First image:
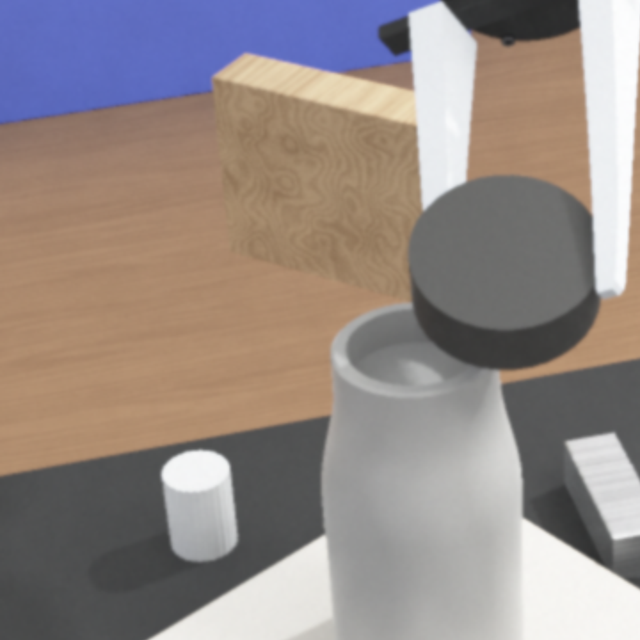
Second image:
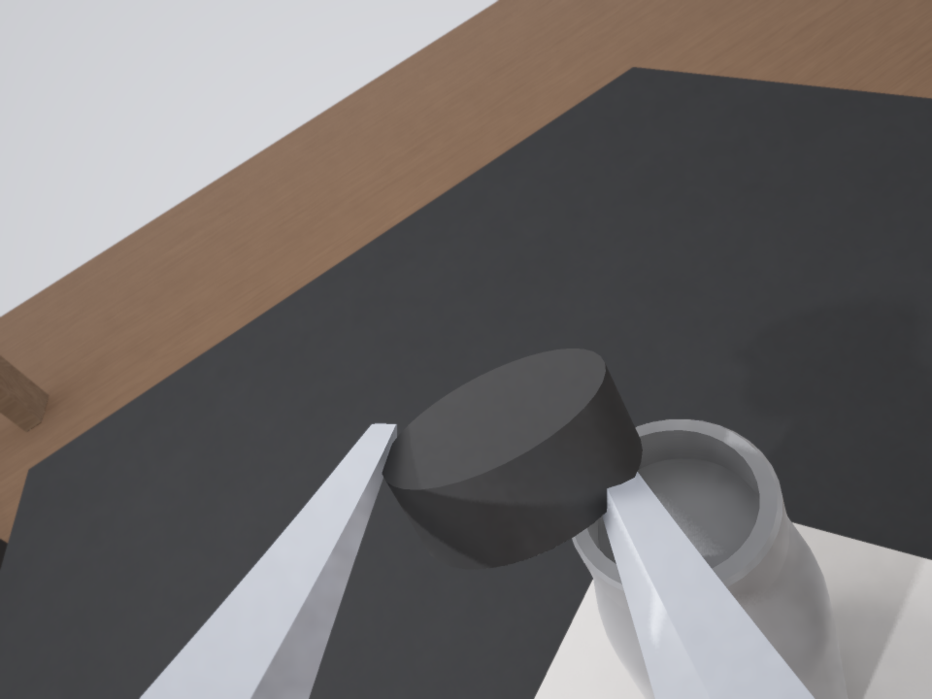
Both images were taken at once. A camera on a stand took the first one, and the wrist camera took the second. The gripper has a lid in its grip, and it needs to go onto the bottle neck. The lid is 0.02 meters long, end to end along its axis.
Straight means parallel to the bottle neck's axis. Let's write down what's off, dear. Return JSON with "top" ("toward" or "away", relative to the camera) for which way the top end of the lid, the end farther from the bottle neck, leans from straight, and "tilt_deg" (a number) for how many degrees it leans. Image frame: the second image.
{"top": "away", "tilt_deg": 21}

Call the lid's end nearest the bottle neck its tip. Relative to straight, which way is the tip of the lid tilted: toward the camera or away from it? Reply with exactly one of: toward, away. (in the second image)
toward

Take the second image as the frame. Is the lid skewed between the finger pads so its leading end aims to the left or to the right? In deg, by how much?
27° right
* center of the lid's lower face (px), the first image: [506, 292]
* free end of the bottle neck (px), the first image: [414, 346]
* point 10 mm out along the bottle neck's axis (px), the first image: [412, 318]
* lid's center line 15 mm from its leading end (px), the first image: [505, 261]
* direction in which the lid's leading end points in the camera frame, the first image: [0.05, 0.59, 0.81]
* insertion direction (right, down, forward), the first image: [0.04, 0.84, 0.54]
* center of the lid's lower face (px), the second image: [528, 484]
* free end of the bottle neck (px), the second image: [666, 497]
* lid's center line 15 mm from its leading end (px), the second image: [500, 431]
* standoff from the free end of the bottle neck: 20.5 mm
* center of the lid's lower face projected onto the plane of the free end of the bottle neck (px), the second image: [557, 530]
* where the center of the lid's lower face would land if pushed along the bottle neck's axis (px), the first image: [507, 350]
